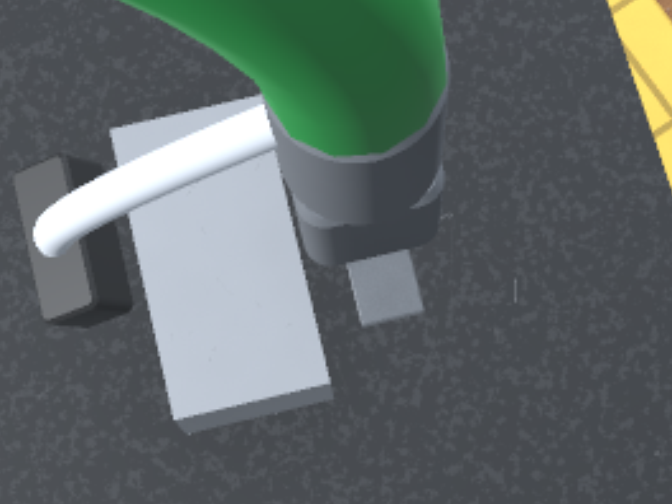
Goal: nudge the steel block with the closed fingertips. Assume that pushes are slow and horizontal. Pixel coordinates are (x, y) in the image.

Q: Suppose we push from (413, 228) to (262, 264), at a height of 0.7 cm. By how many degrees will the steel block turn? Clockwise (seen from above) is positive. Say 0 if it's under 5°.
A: 0
